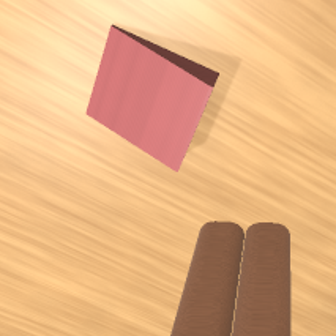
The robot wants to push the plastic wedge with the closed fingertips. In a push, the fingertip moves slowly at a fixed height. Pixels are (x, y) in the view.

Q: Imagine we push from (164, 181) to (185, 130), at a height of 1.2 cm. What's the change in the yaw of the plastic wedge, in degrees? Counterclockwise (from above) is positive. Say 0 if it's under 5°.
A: 26
